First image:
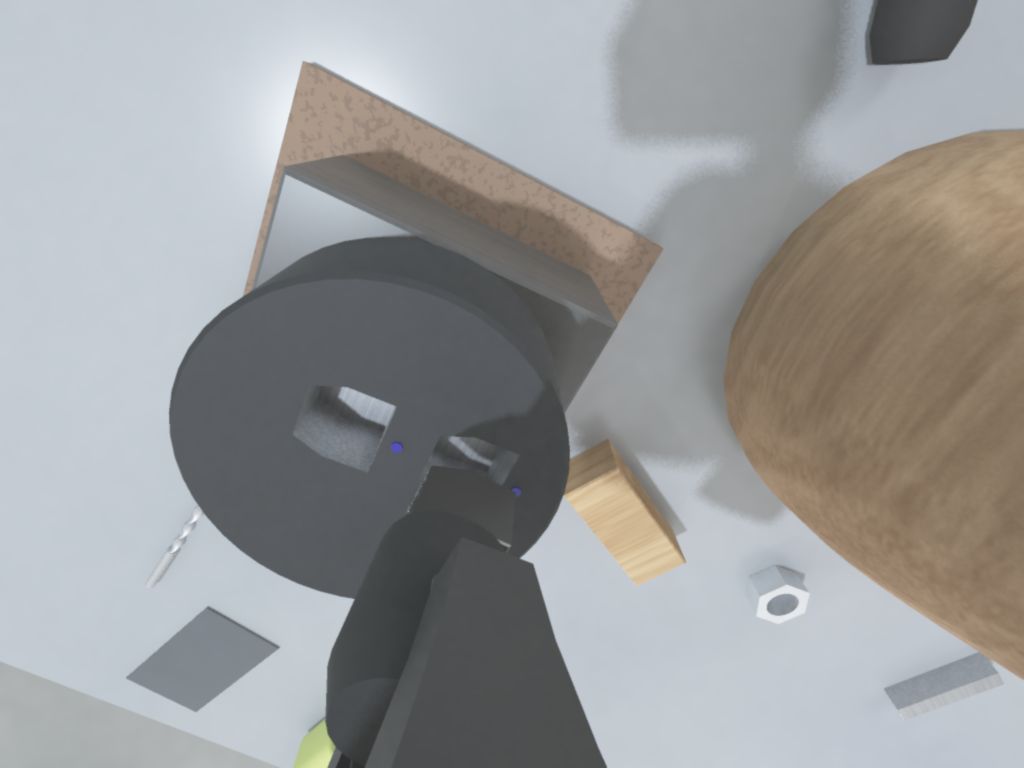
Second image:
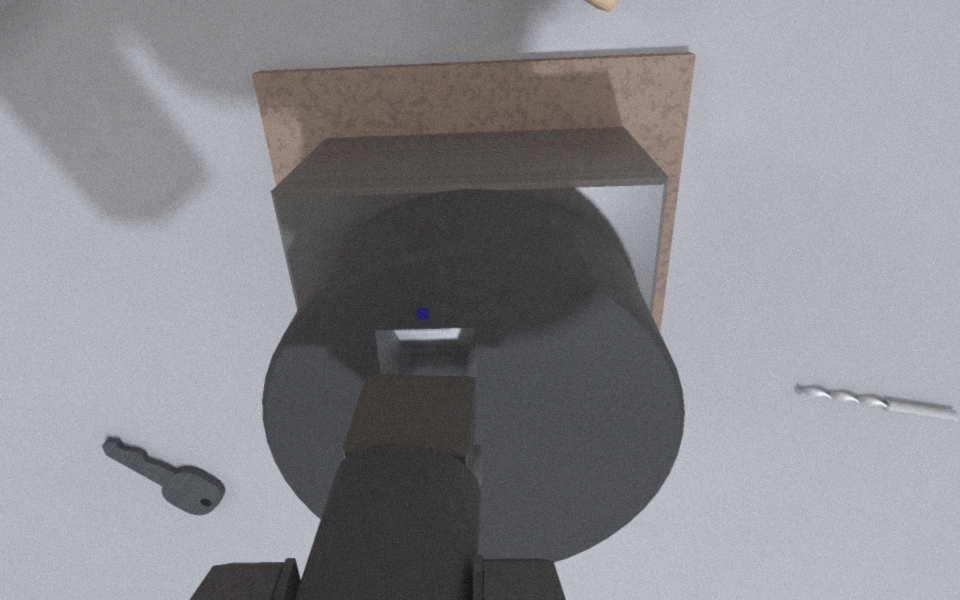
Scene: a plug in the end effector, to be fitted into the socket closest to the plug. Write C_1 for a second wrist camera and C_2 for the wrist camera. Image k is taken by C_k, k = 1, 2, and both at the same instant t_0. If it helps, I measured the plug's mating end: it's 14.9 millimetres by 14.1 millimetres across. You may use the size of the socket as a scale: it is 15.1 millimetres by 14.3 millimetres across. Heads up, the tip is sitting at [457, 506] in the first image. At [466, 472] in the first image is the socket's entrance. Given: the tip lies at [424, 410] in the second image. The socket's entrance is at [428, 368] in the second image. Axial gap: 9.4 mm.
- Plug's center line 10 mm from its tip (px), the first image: [447, 546]
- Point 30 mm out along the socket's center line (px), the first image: [451, 611]
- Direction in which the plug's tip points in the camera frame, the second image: [0.07, -0.57, 0.82]
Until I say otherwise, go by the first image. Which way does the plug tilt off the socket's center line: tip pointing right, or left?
Right
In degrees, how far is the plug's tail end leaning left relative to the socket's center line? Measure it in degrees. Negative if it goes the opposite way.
4.8
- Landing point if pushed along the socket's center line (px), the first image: [461, 472]
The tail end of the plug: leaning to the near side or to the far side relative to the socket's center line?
Near side
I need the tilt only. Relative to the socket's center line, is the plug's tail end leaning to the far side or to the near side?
Near side
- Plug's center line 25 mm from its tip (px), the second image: [392, 579]
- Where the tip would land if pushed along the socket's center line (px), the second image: [430, 371]
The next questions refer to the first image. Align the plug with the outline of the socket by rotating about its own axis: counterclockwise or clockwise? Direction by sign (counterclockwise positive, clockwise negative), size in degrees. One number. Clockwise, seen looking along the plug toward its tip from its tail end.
1.7
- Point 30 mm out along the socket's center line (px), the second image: [402, 526]
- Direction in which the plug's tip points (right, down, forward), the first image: [0.05, -0.37, 0.93]
